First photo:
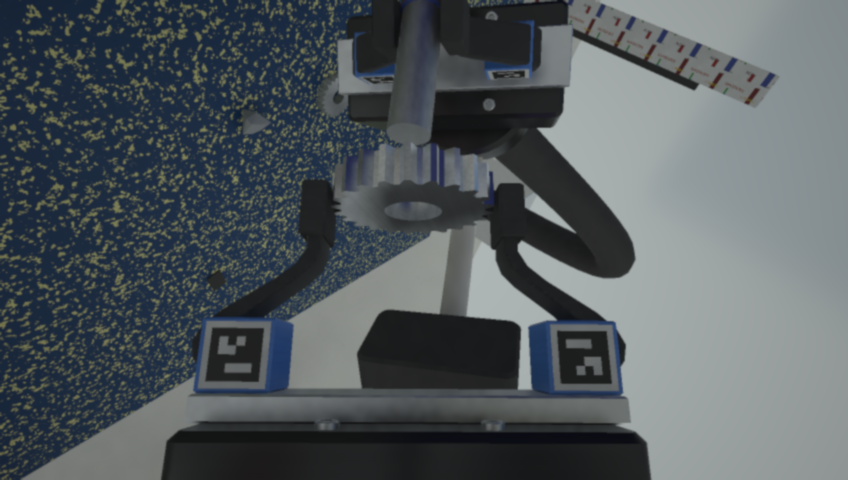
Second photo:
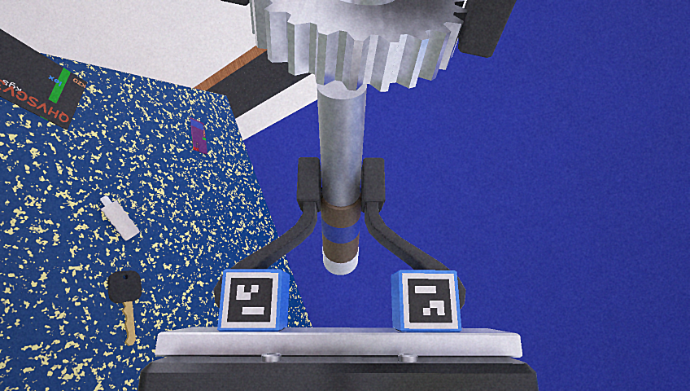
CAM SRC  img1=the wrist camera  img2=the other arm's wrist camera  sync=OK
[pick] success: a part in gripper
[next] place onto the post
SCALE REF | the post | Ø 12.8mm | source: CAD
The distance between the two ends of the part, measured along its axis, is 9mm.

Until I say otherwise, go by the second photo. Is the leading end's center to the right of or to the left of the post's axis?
Right
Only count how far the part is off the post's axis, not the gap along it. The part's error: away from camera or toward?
Toward the camera.
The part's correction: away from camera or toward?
Away from the camera.
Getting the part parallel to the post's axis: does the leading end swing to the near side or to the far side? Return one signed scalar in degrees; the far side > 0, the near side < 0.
-1
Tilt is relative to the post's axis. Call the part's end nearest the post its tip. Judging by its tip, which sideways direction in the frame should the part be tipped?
Right
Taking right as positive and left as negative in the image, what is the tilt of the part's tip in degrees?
-5°
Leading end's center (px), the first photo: [413, 179]
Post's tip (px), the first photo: [408, 134]
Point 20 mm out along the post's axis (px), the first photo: [400, 199]
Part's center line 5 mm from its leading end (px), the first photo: [413, 196]
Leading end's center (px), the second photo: [354, 34]
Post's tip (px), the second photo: [341, 84]
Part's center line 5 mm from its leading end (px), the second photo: [356, 11]
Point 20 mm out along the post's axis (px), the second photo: [342, 1]
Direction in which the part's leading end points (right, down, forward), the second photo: [-0.10, 0.64, 0.76]
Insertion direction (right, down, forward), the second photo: [-0.01, 0.66, 0.75]
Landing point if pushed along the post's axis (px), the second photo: [352, 87]
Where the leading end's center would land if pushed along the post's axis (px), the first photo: [418, 136]
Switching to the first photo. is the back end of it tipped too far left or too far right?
right
